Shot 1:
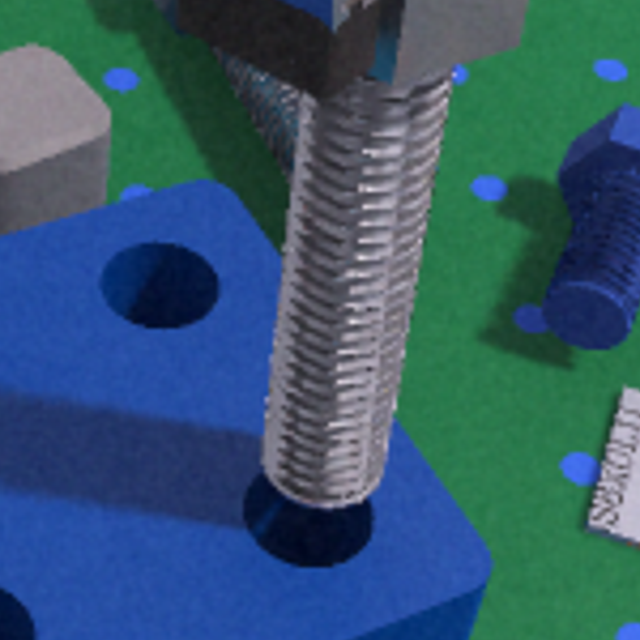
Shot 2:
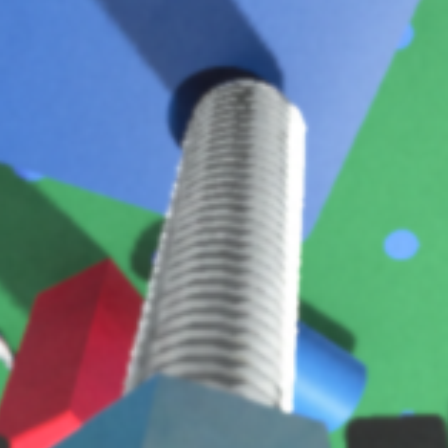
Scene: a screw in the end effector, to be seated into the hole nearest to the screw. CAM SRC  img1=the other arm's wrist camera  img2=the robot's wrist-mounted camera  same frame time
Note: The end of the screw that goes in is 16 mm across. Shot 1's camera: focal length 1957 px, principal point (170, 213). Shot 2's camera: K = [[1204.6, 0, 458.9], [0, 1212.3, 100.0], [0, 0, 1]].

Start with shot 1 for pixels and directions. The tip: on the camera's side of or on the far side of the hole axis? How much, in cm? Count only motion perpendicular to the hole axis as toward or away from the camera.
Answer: 0.36 cm to the far side
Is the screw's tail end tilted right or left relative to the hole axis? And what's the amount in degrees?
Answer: 2 degrees left
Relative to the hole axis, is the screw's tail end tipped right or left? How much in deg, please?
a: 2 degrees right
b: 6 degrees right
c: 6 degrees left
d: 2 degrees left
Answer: d
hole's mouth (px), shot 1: (308, 513)
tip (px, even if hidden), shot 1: (322, 462)
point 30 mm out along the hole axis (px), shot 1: (339, 358)
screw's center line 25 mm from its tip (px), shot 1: (341, 328)
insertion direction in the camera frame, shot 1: [-0.07, 0.71, 0.70]
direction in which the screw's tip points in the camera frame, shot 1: [-0.04, 0.72, 0.69]
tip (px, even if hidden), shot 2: (247, 129)
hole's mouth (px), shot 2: (226, 118)
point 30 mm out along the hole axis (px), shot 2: (210, 229)
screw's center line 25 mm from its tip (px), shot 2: (234, 218)
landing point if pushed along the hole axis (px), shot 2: (249, 110)
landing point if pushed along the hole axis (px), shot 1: (316, 492)
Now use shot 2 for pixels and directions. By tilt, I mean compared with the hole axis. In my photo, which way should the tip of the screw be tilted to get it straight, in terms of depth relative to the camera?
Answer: Toward the camera
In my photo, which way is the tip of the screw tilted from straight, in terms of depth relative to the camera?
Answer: Away from the camera
